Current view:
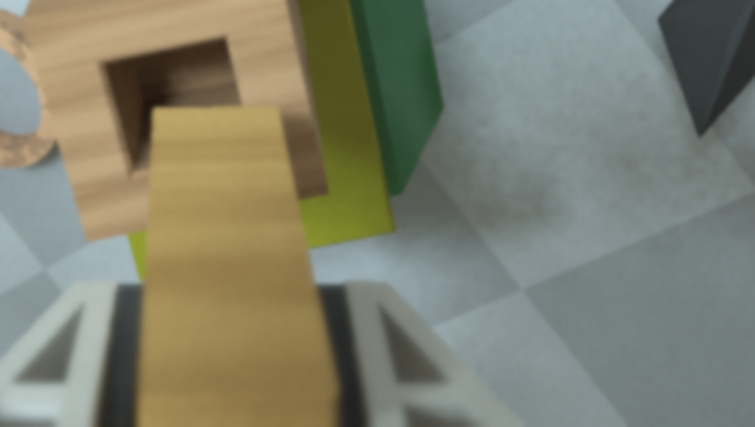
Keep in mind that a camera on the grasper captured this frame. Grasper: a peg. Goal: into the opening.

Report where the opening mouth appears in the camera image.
[178, 108]
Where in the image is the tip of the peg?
[215, 163]
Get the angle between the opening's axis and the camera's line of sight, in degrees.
27°
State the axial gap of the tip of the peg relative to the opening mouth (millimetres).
8.9 mm
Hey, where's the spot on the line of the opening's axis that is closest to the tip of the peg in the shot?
[176, 148]
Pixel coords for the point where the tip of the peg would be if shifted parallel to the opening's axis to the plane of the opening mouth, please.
[216, 122]
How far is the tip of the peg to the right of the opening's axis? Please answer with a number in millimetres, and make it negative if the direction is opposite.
4.1
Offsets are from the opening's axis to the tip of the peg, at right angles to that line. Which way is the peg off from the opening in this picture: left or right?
right
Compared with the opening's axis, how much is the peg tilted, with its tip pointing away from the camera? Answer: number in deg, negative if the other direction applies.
5
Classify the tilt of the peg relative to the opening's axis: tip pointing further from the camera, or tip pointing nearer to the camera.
Further
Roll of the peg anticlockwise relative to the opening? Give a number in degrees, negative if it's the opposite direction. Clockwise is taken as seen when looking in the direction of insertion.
-12
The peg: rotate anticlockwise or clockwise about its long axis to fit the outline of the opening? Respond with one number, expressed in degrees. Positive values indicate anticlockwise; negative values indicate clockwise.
12
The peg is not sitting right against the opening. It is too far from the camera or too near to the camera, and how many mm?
Too far from the camera, by 1.5 mm.
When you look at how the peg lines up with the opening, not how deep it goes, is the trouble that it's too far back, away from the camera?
Yes
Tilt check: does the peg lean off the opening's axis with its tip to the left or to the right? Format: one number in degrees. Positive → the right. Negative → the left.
-2
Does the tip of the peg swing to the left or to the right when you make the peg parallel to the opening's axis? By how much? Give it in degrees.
Right, 2°
